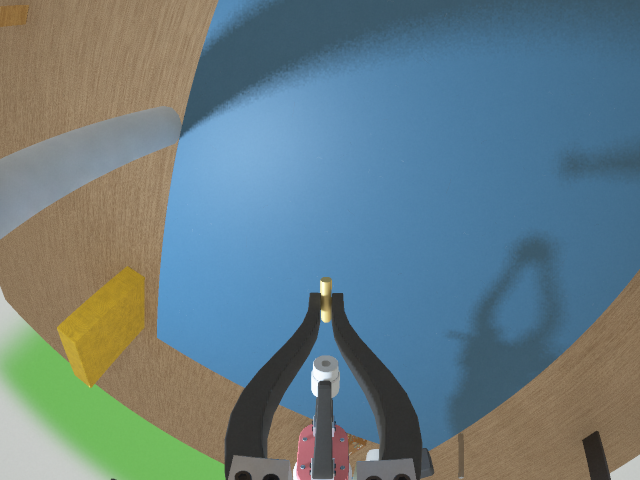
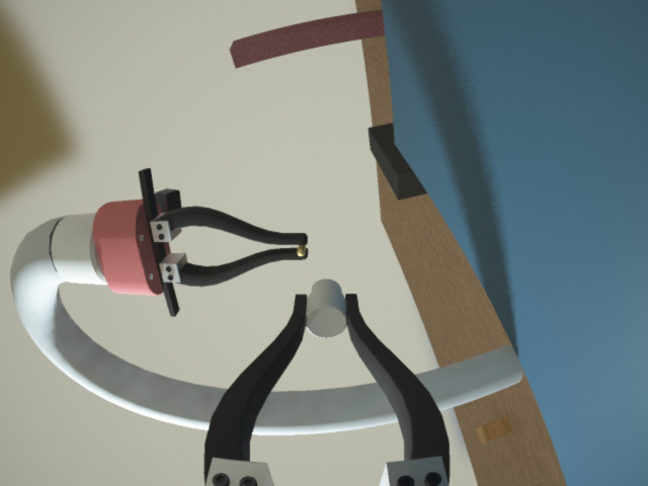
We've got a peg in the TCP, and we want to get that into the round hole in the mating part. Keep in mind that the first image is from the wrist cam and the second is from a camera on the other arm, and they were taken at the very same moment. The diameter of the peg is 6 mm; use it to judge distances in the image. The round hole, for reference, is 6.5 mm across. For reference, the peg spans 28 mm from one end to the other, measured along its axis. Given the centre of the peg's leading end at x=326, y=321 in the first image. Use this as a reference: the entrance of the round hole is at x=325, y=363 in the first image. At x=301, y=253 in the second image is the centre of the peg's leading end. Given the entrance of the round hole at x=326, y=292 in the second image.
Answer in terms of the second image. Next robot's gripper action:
Move the peg 18 mm right and 2 mm closer to the camera. Then slide it straight in.
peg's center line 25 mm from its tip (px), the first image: x=326, y=284
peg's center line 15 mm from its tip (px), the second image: x=302, y=245
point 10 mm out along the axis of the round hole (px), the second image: x=326, y=283
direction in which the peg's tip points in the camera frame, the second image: [0.00, 0.39, -0.92]
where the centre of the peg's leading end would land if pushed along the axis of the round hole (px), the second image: x=295, y=292
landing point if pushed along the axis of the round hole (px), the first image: x=325, y=381
